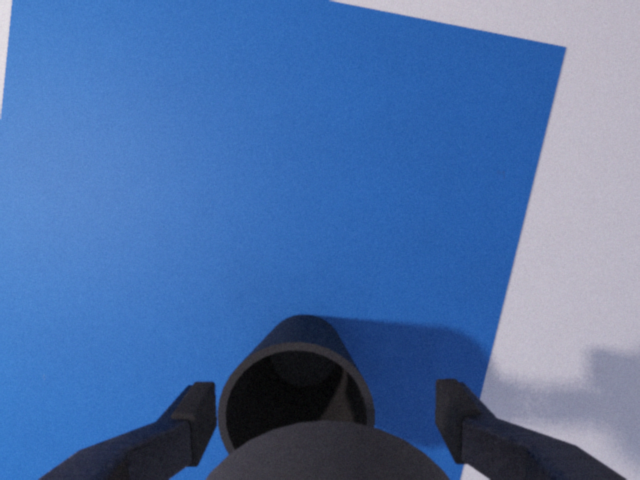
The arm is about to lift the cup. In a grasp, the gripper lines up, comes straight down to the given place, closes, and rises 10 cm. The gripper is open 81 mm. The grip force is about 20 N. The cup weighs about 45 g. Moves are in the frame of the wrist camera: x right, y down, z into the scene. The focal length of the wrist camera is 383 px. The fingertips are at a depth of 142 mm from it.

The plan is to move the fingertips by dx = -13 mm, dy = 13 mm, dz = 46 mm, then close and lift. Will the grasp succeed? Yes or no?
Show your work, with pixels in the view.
Open fingertips: [215, 391] and [380, 389]
Their height above the table: 48 mm
Way in: clear.
The fingers overlap it by 24 mm from their tips.
Width at the pads: 65 mm
Once gripped, the pads press on it about 10° from head-on.
Weight: about 45 g
Center of mass: [301, 377], 0 mm horizontally from the middle of where it's gripped
The pads can hold that.
Answer: Yes

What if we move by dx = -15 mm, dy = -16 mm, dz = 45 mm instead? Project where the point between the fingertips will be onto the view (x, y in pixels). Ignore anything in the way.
[293, 331]

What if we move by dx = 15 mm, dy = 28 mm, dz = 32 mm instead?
[356, 433]
